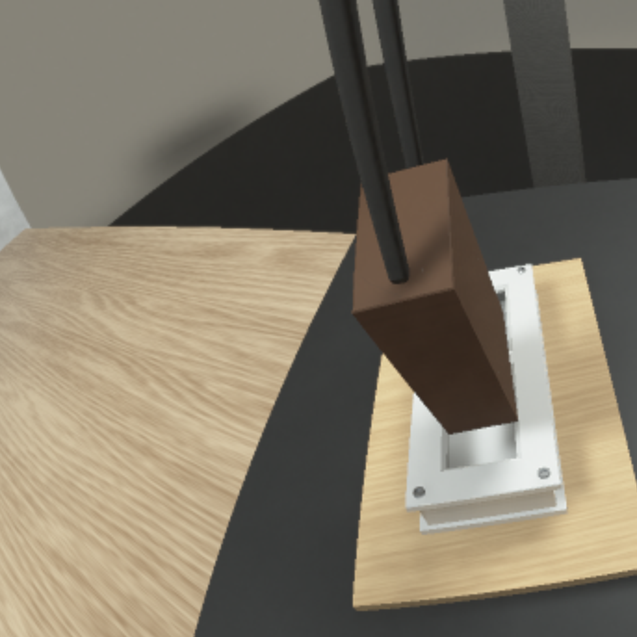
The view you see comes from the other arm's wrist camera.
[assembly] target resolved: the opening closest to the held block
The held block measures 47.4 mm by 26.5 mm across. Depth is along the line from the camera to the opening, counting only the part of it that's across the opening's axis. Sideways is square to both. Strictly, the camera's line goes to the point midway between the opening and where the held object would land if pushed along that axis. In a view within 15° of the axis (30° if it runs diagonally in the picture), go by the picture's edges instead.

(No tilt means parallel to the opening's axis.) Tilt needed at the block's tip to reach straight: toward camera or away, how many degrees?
Toward, 18°
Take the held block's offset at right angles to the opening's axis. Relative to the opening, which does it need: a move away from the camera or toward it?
toward
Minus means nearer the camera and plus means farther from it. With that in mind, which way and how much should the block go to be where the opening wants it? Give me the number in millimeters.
-3.1 mm
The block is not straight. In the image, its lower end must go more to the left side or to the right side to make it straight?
left
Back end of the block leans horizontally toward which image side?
Left
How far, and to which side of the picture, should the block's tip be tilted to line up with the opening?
6° to the left
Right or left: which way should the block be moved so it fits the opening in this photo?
left
